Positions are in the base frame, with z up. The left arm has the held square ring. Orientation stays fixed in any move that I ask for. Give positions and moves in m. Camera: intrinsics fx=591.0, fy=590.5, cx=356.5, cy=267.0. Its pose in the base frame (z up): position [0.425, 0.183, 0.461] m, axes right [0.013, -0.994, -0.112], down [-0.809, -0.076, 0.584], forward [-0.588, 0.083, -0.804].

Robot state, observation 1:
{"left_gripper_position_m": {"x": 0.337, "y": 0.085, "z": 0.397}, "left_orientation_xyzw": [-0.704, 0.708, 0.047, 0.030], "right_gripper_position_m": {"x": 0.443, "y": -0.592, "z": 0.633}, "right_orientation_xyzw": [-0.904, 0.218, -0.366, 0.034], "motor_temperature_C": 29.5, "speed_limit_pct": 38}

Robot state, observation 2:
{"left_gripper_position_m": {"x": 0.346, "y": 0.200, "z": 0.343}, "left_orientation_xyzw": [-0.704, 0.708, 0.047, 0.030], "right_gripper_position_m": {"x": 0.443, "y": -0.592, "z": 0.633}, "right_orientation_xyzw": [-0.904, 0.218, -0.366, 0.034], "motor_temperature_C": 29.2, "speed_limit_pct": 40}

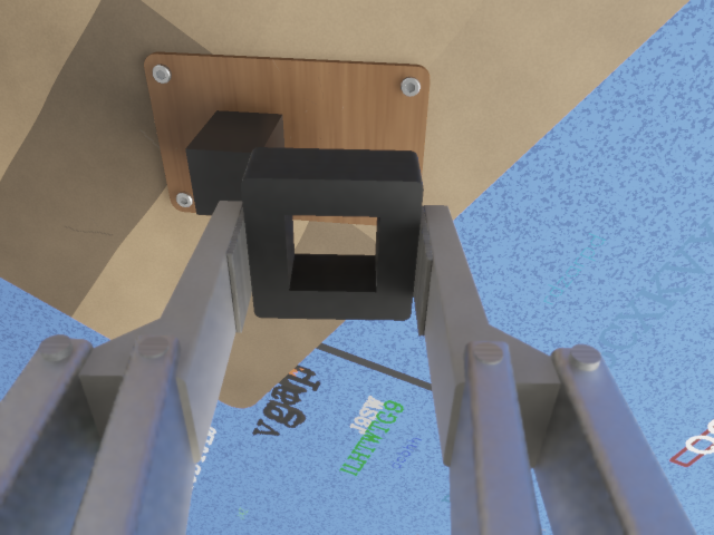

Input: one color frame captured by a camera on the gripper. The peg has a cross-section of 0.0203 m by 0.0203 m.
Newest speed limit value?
40%

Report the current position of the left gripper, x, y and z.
{"x": 0.346, "y": 0.200, "z": 0.343}

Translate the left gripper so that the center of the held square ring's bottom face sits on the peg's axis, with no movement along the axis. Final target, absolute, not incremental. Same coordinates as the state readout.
{"x": 0.346, "y": 0.232, "z": 0.343}

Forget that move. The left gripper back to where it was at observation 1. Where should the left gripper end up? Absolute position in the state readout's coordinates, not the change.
{"x": 0.337, "y": 0.085, "z": 0.397}

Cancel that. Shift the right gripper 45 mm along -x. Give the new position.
{"x": 0.398, "y": -0.592, "z": 0.633}
